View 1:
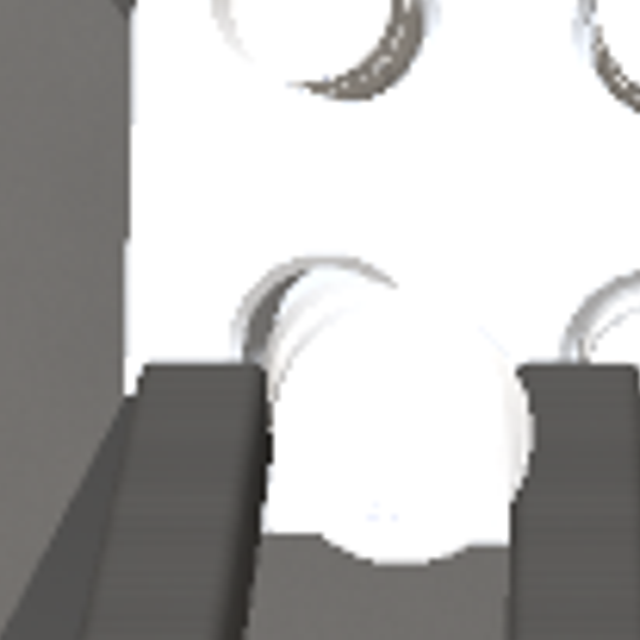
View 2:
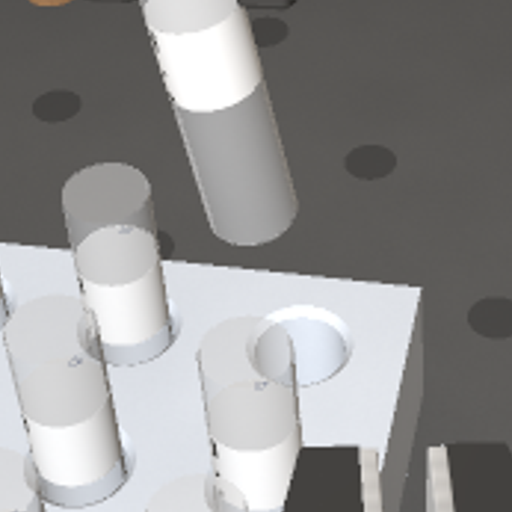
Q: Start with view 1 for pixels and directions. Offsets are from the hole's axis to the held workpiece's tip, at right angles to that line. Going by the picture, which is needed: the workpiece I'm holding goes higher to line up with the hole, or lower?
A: lower
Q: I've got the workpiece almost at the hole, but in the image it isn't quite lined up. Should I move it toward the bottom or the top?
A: bottom
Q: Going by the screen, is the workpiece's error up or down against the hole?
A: The error is up on the screen.
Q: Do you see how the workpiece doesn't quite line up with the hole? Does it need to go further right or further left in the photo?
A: It needs to go further left.
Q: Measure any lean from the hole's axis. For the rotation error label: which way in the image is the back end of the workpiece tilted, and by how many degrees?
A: Right, 7.6°
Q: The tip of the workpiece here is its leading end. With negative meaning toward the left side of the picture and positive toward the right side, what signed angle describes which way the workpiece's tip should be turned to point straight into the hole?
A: +7.6°
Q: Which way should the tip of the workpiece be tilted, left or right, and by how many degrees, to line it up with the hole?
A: Right, 7.6 degrees
